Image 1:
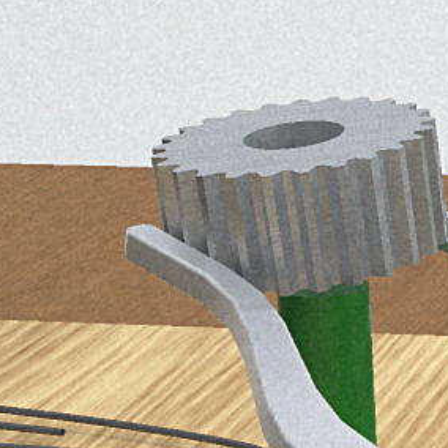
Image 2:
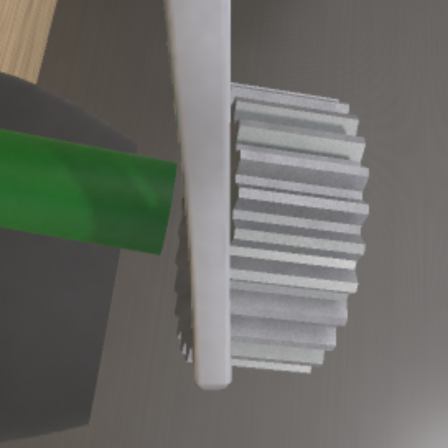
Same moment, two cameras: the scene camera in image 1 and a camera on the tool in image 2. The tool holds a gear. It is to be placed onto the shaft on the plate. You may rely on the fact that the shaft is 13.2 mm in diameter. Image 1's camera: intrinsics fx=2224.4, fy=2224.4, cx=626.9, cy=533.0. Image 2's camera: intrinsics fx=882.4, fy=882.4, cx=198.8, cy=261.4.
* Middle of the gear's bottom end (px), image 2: [203, 222]
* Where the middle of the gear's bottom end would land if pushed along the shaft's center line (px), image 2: [166, 216]
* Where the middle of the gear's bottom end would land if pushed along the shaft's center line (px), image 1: [313, 284]
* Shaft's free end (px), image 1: [322, 285]
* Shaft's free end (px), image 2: [168, 208]
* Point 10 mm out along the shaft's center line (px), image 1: [318, 216]
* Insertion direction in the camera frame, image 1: [0.01, 0.94, 0.35]
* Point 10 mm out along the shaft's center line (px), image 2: [237, 221]
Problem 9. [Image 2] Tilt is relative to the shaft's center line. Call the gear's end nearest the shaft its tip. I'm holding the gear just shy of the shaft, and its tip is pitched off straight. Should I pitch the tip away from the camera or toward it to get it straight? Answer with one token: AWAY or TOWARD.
AWAY
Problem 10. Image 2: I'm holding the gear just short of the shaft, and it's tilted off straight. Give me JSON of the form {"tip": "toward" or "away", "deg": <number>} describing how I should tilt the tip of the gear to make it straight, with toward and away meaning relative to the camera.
{"tip": "away", "deg": 6}
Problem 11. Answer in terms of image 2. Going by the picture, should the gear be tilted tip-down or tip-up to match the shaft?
tip-up
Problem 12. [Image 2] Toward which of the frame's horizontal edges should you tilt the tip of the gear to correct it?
Toward the top edge
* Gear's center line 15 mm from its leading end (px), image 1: [295, 146]
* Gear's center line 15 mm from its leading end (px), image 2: [303, 235]
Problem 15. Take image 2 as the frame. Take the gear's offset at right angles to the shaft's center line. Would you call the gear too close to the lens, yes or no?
No
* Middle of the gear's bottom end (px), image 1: [311, 248]
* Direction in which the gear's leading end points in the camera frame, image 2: [-0.97, -0.11, -0.20]
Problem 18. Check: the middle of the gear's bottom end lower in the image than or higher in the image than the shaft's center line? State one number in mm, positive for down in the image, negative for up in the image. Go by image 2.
1.0
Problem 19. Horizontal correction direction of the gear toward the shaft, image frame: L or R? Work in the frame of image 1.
R
